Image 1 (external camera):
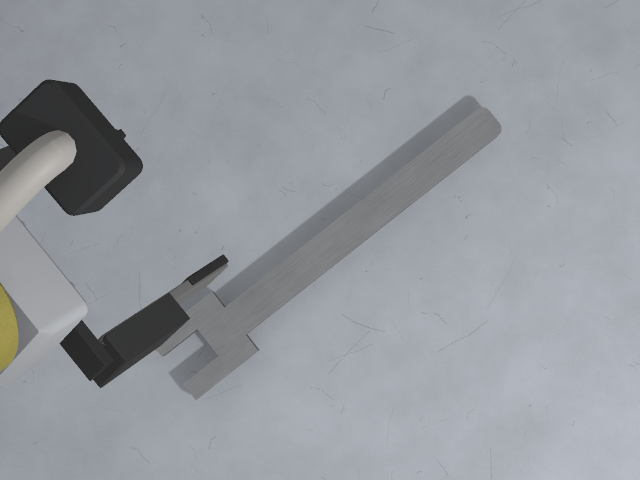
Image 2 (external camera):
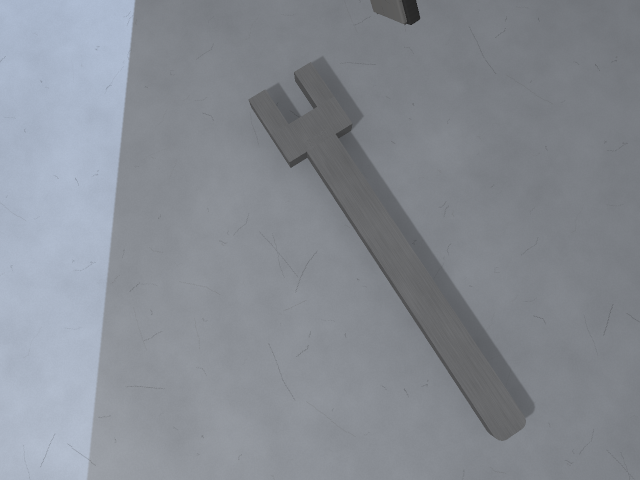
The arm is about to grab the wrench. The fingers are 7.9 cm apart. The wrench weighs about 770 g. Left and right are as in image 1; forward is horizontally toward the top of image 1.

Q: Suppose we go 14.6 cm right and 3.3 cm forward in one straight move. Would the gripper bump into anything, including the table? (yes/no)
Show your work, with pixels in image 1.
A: Path of the gripper's tip: [163, 207] to [442, 144]
Height above the table: 16.7 cm to 16.7 cm
Nothing is in the way.
Answer: no
